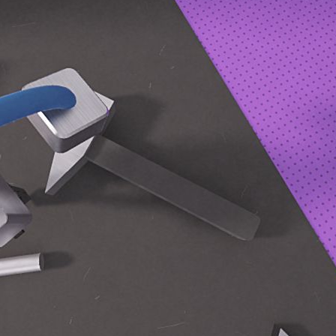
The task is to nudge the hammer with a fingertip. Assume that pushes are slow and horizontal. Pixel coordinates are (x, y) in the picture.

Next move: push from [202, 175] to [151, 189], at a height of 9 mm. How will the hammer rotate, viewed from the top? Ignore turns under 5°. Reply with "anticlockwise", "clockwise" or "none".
clockwise
